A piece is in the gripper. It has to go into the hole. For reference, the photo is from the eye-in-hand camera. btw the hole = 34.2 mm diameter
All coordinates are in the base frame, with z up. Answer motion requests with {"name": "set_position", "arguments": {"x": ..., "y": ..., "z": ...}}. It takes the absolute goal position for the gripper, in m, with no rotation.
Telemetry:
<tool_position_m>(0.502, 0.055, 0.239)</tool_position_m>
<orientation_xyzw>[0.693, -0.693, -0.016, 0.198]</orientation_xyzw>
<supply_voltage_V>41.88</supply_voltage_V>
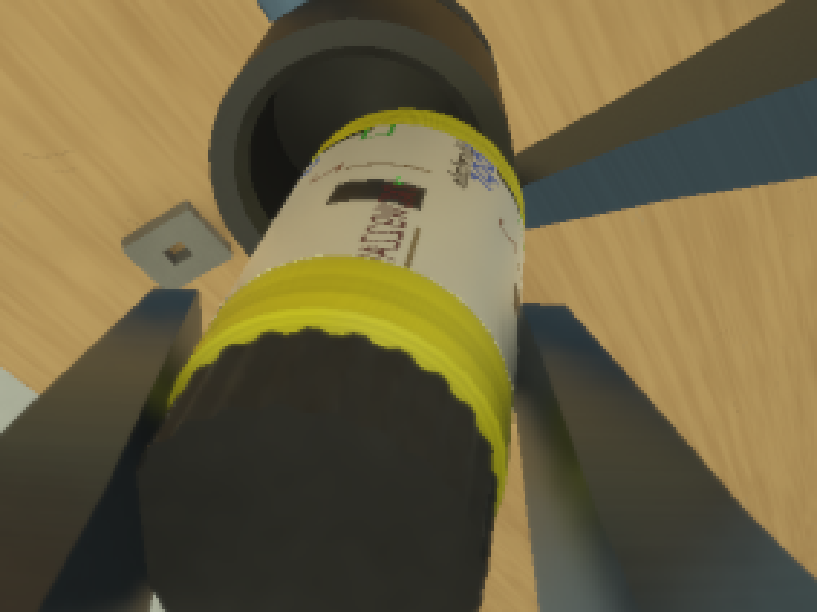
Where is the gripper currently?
(0.502, 0.055, 0.239)
